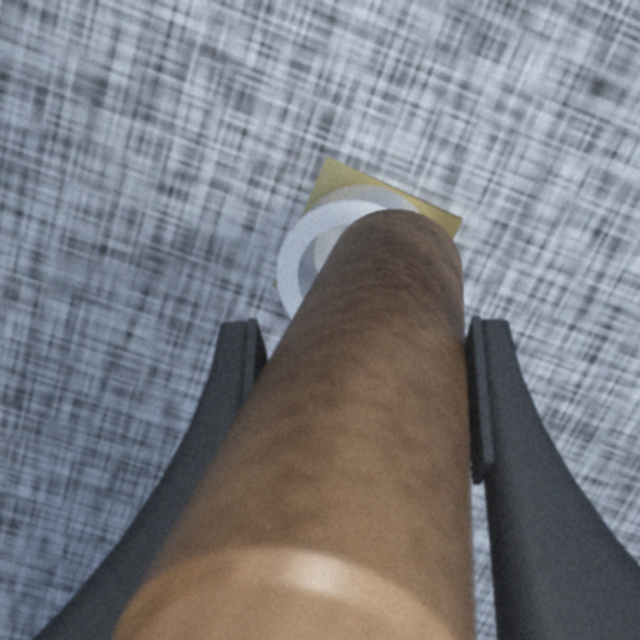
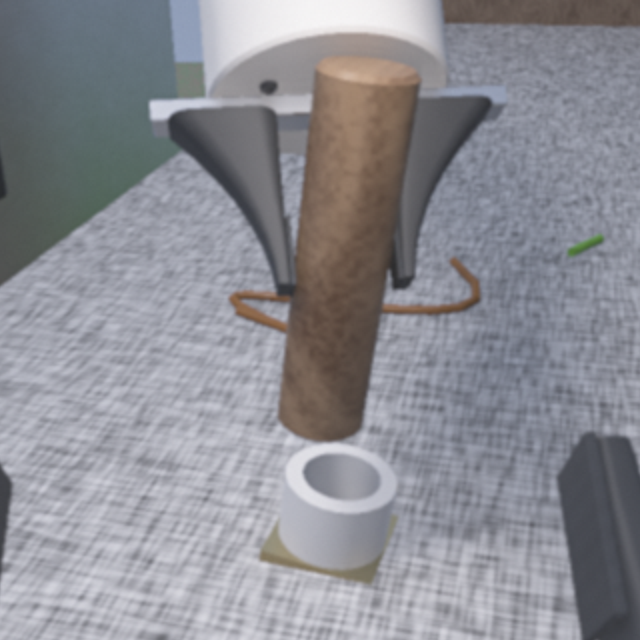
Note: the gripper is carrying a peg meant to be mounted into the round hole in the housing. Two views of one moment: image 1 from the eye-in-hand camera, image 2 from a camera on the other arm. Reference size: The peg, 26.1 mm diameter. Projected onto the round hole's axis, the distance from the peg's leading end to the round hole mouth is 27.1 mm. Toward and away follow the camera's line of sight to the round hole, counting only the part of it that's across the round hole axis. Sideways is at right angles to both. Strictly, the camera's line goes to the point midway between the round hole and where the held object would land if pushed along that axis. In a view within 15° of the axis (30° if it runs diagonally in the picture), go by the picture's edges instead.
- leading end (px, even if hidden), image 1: [395, 272]
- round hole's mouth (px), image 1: [352, 279]
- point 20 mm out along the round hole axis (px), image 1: [340, 304]
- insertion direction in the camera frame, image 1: [0.12, -0.34, 0.93]
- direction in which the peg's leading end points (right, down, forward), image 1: [0.12, -0.38, 0.92]
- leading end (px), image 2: [319, 422]
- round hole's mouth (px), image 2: [341, 475]
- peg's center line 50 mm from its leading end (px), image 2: [341, 265]
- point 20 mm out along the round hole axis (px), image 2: [350, 425]
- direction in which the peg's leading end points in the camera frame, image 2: [-0.10, 0.83, 0.55]
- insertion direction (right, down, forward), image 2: [-0.10, 0.80, 0.59]
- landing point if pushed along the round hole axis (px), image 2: [309, 492]
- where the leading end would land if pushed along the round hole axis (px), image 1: [403, 242]
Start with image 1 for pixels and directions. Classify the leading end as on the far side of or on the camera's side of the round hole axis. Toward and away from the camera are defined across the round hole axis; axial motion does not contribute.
camera's side
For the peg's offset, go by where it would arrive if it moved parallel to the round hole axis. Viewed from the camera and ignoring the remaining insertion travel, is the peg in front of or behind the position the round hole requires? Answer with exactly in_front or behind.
in_front
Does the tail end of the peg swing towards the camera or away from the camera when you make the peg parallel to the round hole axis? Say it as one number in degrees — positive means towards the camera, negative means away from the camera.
2
